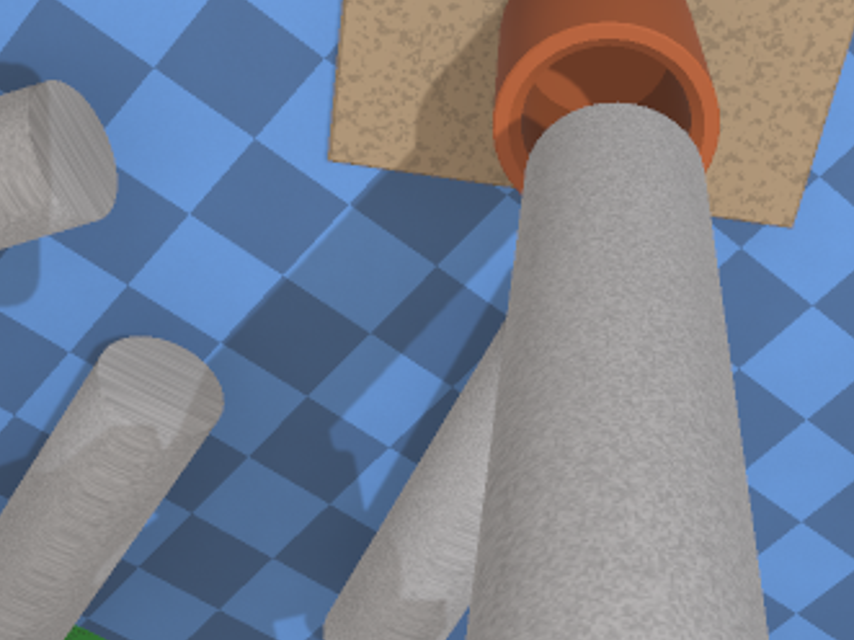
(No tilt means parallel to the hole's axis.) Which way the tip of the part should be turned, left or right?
It should be turned to the left.
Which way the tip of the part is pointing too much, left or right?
It points too much to the right.
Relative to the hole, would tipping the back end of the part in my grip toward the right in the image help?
Yes
